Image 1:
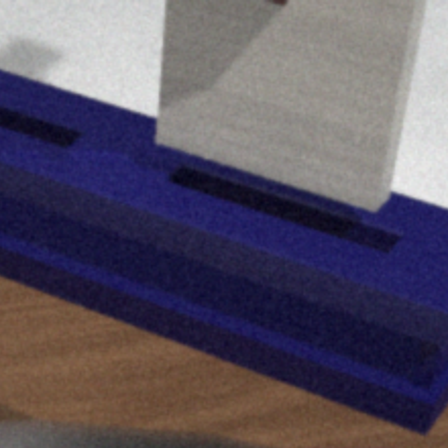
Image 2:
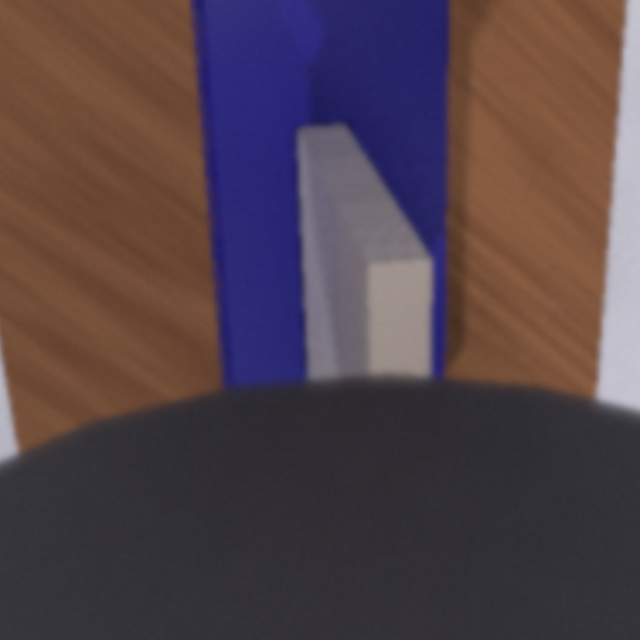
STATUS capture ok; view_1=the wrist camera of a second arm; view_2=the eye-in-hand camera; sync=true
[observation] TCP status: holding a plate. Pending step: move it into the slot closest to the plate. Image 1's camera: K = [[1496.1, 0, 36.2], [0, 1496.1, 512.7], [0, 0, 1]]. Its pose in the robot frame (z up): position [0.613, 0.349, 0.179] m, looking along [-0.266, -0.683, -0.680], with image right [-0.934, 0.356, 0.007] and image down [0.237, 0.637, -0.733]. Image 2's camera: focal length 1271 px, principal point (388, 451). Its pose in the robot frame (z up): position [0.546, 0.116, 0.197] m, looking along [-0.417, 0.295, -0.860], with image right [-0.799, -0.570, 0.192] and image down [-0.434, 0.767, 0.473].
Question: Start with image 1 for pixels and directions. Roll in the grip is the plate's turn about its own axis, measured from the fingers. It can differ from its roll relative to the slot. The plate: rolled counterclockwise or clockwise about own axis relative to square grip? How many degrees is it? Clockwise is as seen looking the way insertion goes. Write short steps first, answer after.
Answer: Across its leading end, its midline runs from (163, 136) to (382, 205)
Square in the fingers, that would run from (164, 135) to (381, 205)
So it's rolled about 1° counterclockwise
=> 1 deg counterclockwise

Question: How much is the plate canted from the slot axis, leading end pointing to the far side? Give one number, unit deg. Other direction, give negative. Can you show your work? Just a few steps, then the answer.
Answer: If it were straight, the plate would be seen about 61° from end-on
It's seen about 61° from end-on
Its back end leans 61 - 61 = 0°
=> 0
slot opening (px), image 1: (280, 205)
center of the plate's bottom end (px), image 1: (269, 169)
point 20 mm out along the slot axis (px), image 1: (295, 99)
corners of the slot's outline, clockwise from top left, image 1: (164, 179), (182, 163), (402, 234), (386, 252)
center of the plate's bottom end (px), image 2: (326, 291)
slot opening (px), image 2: (328, 288)
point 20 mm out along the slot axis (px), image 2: (354, 350)
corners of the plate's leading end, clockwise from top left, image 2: (297, 127), (344, 124), (353, 434), (311, 439)
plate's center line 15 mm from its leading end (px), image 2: (346, 339)
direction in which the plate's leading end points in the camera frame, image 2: [-0.19, -0.47, 0.86]
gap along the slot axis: 6.8 mm
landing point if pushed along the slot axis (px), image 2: (319, 271)
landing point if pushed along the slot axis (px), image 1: (265, 204)
